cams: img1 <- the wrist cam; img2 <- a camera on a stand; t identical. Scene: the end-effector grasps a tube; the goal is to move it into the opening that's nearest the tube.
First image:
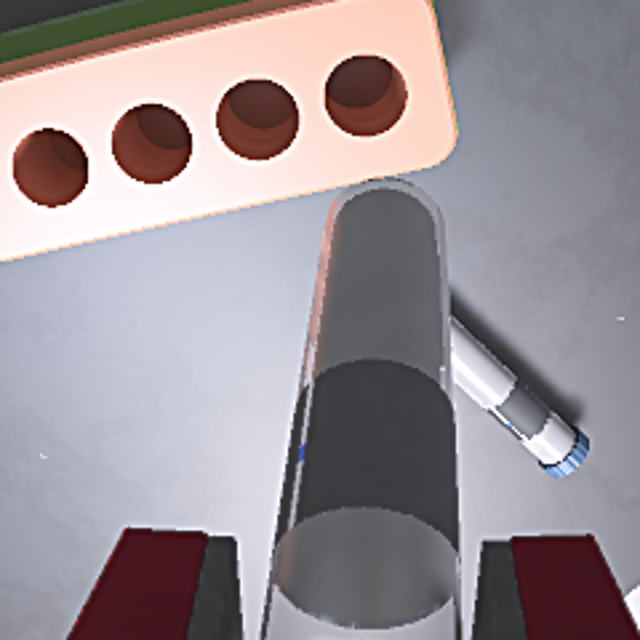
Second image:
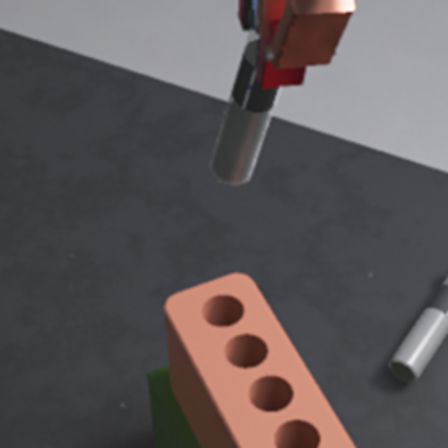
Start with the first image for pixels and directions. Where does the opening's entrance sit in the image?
(365, 95)
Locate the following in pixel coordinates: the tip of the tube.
(384, 227)
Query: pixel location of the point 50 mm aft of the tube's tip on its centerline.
(370, 496)
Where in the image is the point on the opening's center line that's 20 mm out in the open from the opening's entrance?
(372, 112)
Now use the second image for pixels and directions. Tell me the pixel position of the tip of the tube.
(229, 171)
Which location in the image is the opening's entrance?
(223, 310)
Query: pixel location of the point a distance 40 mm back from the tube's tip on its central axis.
(254, 95)
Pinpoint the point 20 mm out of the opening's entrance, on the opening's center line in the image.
(221, 278)
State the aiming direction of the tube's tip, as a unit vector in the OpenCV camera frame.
[-0.25, 0.67, 0.70]
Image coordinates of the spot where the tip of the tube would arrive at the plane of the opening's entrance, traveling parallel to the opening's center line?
(234, 314)
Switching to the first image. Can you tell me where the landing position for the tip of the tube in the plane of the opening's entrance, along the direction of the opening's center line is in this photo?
(351, 115)
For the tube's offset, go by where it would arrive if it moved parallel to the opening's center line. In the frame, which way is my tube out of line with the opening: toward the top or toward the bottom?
bottom
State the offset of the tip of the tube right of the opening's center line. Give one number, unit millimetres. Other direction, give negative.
-3.0
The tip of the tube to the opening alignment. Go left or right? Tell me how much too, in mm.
right, 3.0 mm
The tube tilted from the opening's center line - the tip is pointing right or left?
right
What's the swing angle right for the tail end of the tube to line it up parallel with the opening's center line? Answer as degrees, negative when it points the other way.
+6
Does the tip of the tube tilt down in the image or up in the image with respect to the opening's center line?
up
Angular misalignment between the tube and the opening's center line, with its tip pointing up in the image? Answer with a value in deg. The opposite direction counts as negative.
+13
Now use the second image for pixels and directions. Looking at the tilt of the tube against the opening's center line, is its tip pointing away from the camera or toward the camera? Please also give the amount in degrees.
away, 4°
